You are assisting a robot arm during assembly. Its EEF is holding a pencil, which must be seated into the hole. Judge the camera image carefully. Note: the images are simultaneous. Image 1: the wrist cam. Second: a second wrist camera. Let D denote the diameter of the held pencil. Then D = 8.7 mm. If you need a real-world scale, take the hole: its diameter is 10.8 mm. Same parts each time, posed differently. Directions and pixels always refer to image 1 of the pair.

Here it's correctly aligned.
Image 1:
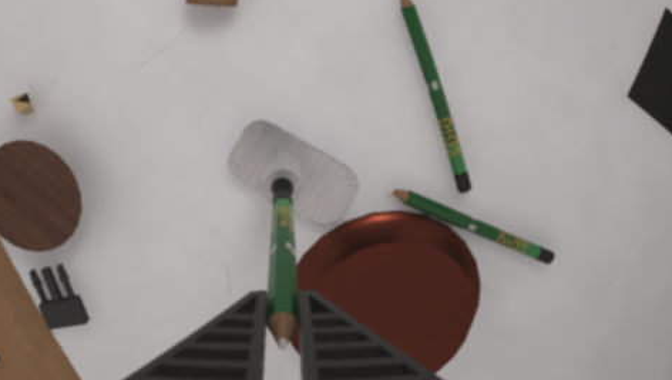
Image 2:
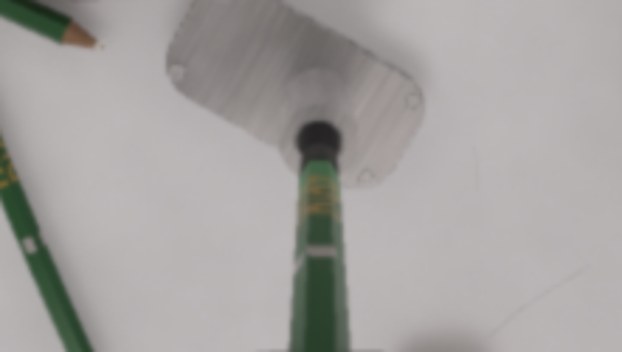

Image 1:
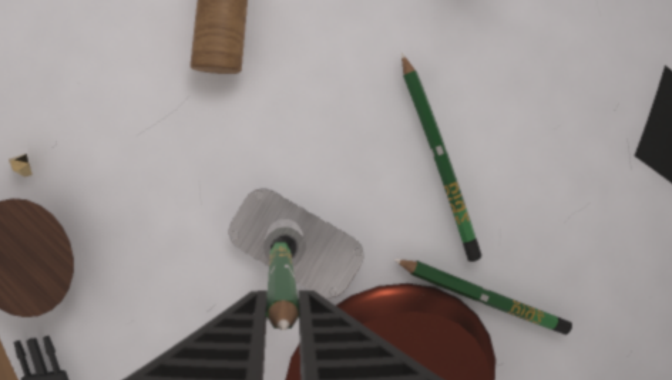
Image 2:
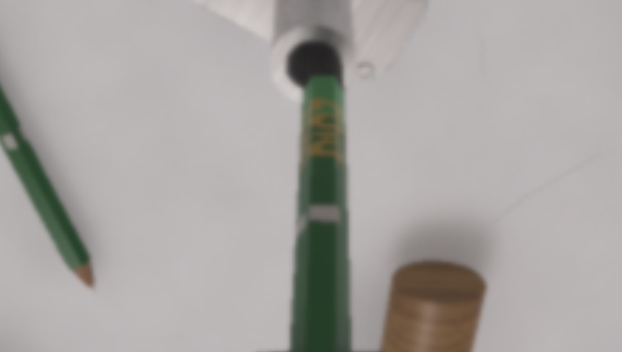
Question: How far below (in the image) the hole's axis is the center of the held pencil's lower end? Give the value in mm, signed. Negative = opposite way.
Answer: -0.5
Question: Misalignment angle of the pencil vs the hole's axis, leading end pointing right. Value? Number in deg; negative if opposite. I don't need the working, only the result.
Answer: -1
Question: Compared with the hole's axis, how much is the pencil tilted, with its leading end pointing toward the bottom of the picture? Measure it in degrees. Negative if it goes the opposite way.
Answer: -1
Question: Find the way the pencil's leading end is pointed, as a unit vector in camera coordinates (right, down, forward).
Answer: [0.08, 0.12, 0.99]
